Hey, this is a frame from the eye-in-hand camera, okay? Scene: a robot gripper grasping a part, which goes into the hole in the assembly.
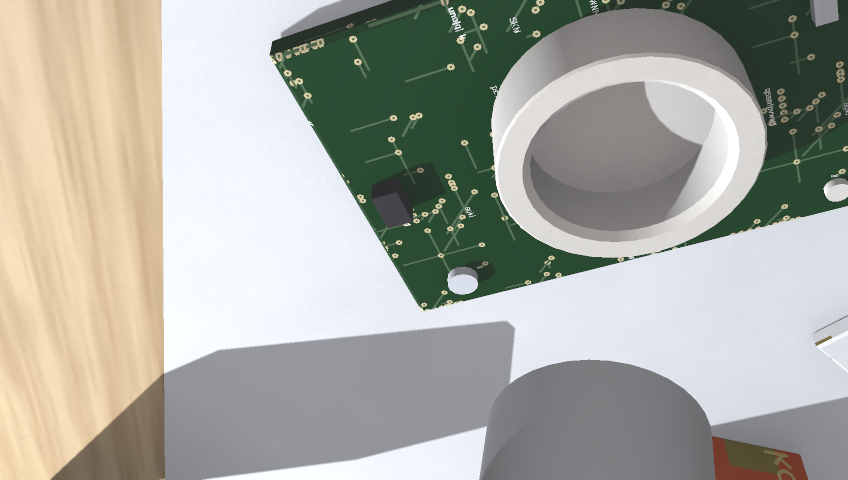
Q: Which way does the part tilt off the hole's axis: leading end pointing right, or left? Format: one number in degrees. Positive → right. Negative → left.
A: +8
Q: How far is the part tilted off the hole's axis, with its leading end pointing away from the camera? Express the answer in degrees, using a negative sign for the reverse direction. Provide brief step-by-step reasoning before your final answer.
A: If it were straight, the part would be seen about 58° from end-on
It's seen about 51° from end-on
Its rear end leans 58 - 51 = 7° toward the camera, so its leading end points away from the camera
Answer: +7
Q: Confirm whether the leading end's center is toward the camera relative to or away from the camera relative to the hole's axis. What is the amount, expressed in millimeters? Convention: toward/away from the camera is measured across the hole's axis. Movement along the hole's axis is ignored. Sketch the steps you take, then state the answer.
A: Leading end at x=597, y=436, hole at x=629, y=167
Gap along the axis ≈ 39.9 mm
Pushed straight in, it lands at x=566, y=229
Its miss has a component of 49.5 px away from the camera
Scale that way ≈ 4.48 px/mm
Offset = 49.5 / 4.48 = 11.0 mm
Answer: 11.0 mm away
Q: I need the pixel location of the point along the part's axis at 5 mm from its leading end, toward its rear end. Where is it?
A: x=596, y=466
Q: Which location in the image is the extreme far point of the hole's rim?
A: x=639, y=234
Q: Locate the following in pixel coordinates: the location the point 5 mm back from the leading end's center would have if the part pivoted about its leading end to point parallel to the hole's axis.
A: x=601, y=469
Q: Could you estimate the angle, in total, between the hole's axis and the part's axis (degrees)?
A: 11
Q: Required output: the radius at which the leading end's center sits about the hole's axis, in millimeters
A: 16.1
